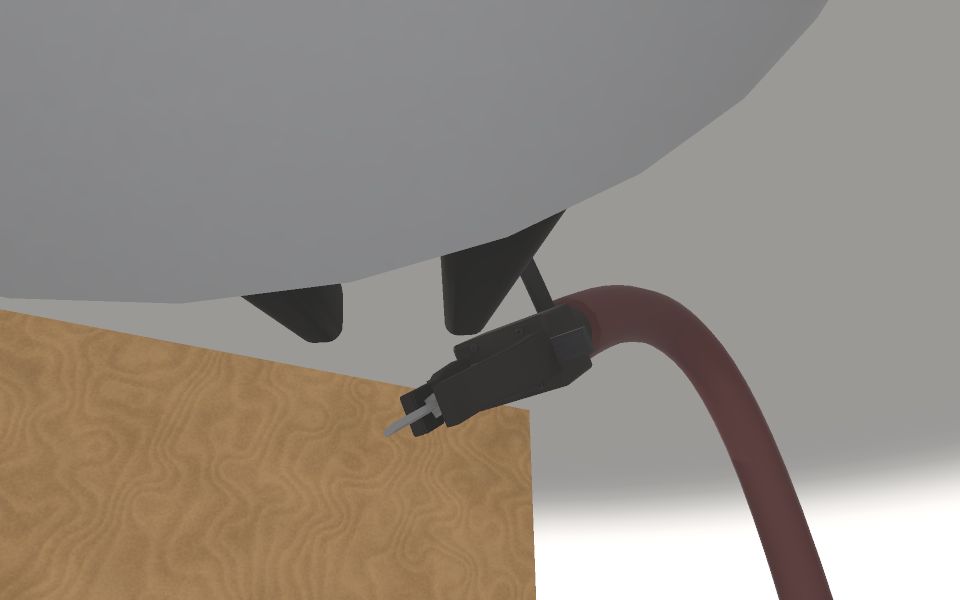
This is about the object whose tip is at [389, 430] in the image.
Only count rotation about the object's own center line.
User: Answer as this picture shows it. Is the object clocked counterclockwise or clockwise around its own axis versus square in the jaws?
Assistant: Counterclockwise

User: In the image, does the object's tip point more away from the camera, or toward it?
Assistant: Toward

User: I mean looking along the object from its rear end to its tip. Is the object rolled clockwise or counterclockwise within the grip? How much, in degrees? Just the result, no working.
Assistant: Clockwise, 17.9 degrees

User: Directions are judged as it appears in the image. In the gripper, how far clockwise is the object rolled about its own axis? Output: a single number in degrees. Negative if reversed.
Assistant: -17.9
